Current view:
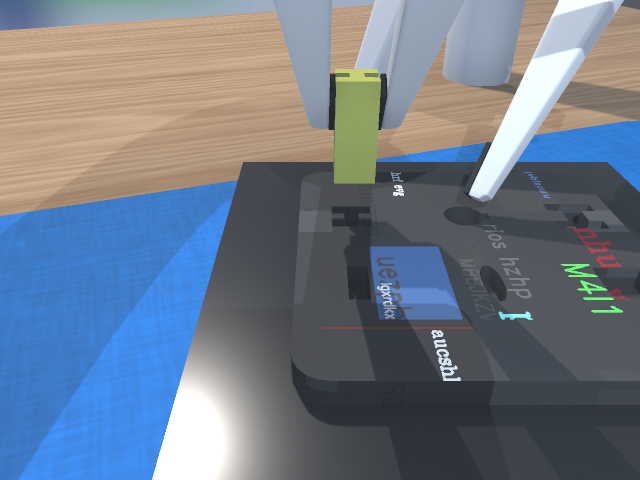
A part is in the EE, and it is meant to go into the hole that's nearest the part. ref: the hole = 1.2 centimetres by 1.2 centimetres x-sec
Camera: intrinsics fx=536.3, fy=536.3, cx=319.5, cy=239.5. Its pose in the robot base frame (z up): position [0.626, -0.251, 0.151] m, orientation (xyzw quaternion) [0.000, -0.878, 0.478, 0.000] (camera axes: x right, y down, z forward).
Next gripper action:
It's lined up and straight, so slide it straight in.
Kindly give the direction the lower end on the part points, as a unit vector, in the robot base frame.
[0.00, 0.00, -1.00]
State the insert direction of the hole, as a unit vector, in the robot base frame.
[0.00, 0.00, -1.00]
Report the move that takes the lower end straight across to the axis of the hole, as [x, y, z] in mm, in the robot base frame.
[0.0, 0.0, 0.0]
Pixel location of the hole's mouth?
(351, 215)
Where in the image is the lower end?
(353, 174)
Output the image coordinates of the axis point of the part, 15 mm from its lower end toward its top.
(355, 126)
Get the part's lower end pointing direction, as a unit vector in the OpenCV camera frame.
[0.00, 0.84, 0.54]
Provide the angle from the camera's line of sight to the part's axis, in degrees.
64.1
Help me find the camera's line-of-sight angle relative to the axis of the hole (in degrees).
59.8
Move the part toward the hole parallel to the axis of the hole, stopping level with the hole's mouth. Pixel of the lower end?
(351, 215)
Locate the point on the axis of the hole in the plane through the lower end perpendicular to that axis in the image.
(353, 174)
